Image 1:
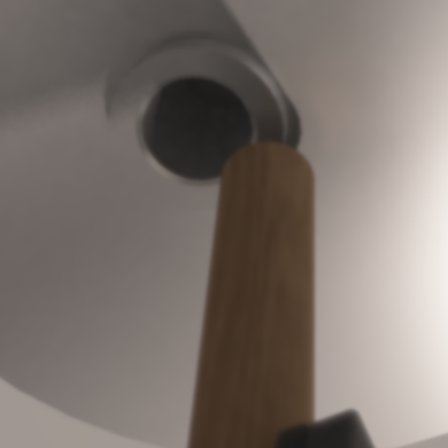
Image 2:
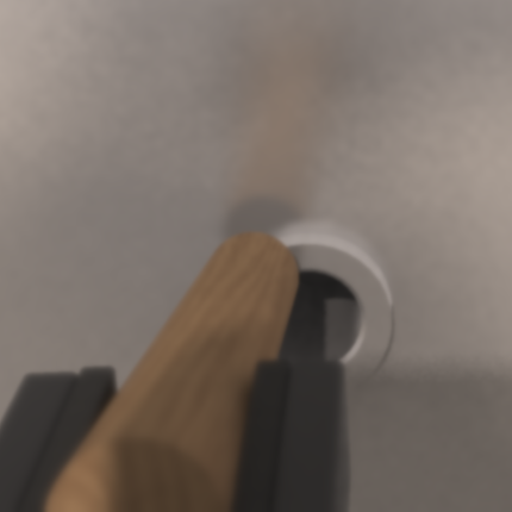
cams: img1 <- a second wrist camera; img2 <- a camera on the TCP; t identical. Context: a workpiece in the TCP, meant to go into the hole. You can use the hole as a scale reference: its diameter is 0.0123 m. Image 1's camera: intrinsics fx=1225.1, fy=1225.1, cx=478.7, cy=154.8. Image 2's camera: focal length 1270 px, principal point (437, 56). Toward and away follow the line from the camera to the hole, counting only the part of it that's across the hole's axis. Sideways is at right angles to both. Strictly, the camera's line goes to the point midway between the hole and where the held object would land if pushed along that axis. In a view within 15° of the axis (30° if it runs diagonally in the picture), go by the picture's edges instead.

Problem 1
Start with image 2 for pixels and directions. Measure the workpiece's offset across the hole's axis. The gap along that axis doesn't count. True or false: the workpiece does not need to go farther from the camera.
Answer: False

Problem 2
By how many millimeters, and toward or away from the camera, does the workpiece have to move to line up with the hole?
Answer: 5.8 mm away from the camera.

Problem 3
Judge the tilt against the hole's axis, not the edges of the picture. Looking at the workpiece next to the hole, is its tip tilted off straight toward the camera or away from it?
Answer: Its tip is tilted off away from the camera.

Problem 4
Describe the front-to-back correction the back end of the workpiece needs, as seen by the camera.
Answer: Leaning away from the camera

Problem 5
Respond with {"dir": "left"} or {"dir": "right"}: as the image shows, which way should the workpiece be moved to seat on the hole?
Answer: {"dir": "right"}

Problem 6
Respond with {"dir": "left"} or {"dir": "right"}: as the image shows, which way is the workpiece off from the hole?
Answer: {"dir": "left"}

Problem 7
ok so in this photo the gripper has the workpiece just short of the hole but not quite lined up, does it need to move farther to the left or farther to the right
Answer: farther to the right
